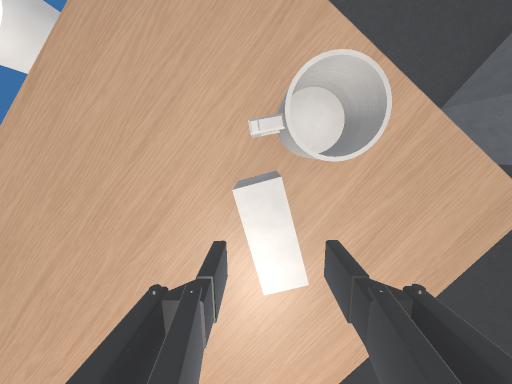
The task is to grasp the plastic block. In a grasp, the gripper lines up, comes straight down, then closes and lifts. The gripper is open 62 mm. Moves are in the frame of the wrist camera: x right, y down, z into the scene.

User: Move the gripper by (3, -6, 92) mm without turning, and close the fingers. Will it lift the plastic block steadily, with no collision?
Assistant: Yes.

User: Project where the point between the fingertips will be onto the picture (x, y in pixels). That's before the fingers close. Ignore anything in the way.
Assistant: (270, 226)

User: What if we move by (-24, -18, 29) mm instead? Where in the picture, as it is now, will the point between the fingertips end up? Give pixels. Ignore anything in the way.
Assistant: (241, 224)

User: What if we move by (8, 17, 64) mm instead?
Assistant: (278, 255)

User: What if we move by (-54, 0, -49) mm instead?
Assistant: (154, 296)

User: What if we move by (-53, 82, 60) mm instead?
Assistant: (211, 327)

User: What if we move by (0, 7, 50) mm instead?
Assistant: (270, 248)

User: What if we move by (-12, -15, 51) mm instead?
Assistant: (256, 223)

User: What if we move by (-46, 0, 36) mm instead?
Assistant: (214, 244)
